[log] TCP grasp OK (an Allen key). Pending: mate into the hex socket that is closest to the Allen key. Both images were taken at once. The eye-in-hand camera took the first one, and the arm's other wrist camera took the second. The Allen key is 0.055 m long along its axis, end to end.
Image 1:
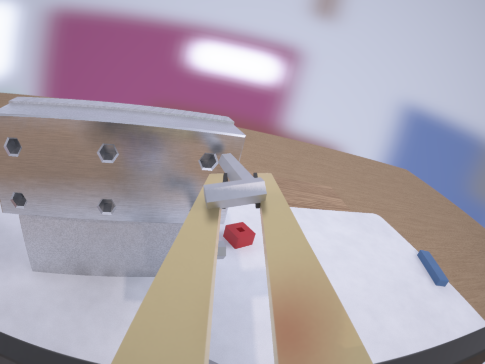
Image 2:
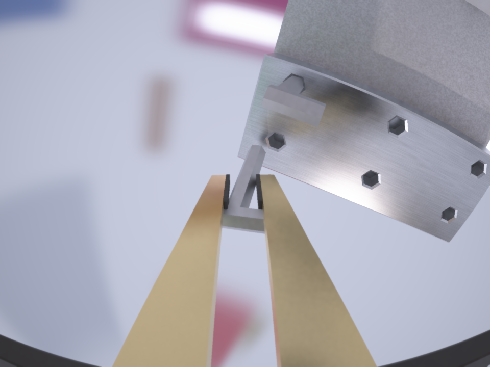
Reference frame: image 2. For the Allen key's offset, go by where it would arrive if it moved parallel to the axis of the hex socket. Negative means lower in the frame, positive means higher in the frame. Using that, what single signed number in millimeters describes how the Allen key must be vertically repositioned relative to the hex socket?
+3.2 mm
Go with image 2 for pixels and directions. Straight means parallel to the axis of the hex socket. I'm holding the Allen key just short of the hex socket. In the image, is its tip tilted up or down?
Up
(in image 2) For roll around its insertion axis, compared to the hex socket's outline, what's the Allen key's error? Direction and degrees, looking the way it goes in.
Counterclockwise 15°
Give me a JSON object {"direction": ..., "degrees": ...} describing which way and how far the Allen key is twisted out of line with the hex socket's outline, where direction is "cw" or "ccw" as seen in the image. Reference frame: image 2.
{"direction": "ccw", "degrees": 15}
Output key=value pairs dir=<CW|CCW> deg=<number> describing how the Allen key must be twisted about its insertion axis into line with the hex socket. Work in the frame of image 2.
dir=CW deg=15
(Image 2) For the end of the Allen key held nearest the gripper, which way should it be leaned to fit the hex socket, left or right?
left
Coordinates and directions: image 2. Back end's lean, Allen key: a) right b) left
a
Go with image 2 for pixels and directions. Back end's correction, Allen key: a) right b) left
b
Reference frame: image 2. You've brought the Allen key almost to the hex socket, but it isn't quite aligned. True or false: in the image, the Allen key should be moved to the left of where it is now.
False
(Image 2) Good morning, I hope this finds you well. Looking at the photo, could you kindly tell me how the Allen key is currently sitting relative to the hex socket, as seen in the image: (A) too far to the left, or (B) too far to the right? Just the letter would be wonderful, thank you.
A
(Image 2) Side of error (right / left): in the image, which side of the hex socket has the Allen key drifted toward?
Left
